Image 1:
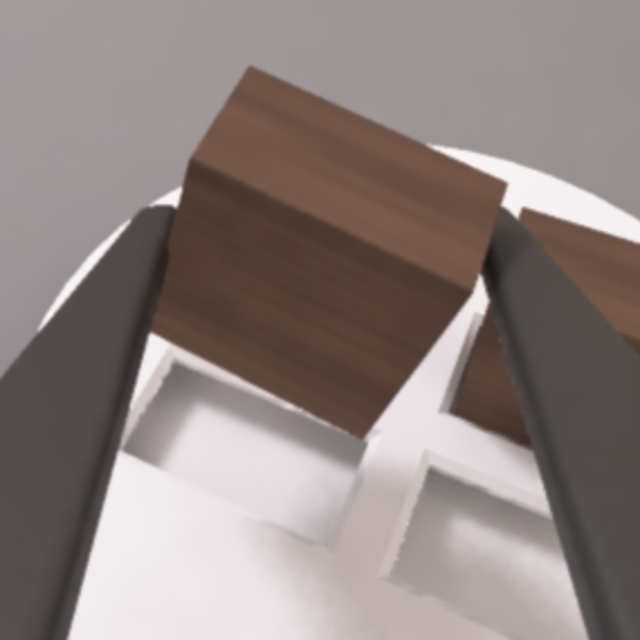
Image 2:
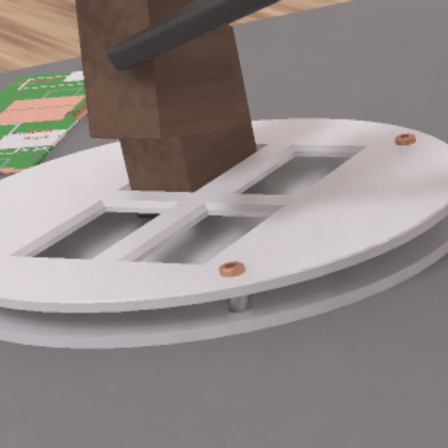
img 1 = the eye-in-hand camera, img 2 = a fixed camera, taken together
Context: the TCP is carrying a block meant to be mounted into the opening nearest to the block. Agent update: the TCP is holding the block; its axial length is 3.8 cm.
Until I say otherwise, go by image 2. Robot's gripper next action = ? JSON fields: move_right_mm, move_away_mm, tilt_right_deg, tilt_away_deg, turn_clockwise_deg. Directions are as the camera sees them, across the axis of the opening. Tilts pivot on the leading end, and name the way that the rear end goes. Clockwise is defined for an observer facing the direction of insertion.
{"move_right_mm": 3.4, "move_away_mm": -4.8, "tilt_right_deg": -7, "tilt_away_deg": -11, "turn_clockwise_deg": 2}
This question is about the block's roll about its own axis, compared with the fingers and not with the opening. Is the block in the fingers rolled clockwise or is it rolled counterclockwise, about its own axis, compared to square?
Clockwise
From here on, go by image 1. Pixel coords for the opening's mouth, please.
[244, 440]
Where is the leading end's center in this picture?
[274, 337]
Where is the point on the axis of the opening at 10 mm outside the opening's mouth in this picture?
[244, 406]
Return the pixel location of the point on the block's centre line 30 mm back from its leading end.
[333, 212]
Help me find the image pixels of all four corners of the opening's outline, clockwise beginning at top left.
[173, 353], [371, 435], [326, 542], [117, 446]
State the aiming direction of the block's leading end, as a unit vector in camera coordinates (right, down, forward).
[-0.16, 0.62, 0.77]
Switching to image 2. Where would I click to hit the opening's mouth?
[204, 232]
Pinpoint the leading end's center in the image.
[166, 132]
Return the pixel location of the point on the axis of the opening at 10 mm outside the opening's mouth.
[194, 188]
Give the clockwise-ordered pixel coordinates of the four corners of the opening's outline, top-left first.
[126, 258], [206, 204], [277, 207], [201, 262]
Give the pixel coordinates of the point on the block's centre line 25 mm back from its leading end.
[154, 11]
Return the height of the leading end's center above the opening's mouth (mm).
22 mm
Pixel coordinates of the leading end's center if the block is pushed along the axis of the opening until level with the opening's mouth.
[187, 228]
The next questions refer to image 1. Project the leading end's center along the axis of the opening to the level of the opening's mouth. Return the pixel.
[271, 416]
